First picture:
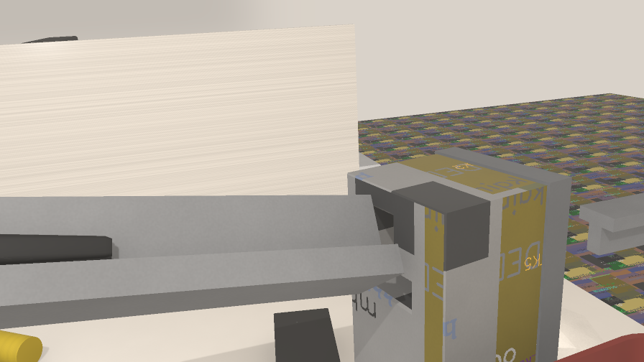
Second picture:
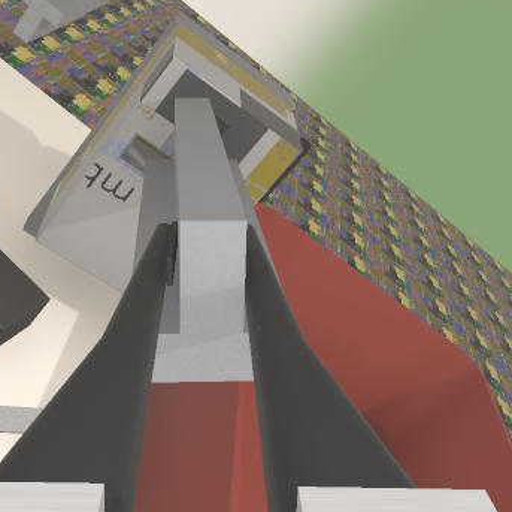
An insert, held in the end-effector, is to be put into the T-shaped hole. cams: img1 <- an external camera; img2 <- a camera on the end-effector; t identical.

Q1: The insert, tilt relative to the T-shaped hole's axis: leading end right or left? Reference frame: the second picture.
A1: Left
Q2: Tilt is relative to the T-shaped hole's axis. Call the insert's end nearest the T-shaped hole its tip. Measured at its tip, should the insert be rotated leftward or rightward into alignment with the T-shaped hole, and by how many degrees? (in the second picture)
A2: Rightward, 2°
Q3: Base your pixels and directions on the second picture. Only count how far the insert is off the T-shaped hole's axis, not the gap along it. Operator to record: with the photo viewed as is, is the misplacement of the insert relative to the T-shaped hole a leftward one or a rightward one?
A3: Rightward
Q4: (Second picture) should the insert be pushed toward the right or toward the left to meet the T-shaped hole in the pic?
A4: toward the left
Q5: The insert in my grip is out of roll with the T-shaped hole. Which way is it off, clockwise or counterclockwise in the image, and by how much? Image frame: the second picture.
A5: Counterclockwise, by 36°.
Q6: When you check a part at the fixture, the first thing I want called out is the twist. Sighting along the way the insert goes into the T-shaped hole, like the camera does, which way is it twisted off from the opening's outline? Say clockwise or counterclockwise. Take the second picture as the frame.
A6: counterclockwise
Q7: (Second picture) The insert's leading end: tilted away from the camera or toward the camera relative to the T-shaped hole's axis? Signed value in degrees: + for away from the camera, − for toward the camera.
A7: 11
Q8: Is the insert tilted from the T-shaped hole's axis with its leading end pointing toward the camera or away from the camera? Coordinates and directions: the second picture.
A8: Away
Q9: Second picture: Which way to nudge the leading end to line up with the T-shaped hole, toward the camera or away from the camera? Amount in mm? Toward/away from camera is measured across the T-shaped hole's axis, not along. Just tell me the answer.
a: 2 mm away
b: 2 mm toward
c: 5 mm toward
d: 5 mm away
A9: d
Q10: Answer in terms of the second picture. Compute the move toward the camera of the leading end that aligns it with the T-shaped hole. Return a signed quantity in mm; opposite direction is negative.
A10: -5
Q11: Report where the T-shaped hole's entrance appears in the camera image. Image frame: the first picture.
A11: (382, 252)
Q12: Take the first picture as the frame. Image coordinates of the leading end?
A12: (371, 241)
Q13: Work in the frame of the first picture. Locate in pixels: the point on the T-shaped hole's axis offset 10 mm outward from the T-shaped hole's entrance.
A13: (359, 259)
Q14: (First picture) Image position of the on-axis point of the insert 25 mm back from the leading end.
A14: (308, 244)
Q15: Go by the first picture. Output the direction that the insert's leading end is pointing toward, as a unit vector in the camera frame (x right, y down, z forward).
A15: [0.89, 0.01, 0.45]
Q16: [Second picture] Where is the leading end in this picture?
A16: (191, 143)
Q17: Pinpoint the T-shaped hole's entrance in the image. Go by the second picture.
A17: (183, 150)
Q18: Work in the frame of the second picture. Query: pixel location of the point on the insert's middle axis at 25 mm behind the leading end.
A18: (193, 161)
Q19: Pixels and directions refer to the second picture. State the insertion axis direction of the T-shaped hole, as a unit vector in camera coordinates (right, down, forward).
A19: [0.01, -0.48, 0.88]
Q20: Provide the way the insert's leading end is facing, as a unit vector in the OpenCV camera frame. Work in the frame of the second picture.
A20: [-0.05, -0.31, 0.95]
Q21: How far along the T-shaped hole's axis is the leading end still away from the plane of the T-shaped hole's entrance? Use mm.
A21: 4 mm
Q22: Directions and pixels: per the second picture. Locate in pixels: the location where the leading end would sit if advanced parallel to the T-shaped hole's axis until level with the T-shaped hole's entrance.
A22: (191, 138)
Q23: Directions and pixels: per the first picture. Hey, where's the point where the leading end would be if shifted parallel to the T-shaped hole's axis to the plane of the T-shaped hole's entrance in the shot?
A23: (381, 238)
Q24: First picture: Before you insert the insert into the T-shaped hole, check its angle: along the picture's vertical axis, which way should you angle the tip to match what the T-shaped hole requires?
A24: Up
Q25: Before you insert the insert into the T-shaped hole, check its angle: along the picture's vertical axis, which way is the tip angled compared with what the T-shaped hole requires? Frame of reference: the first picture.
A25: Down
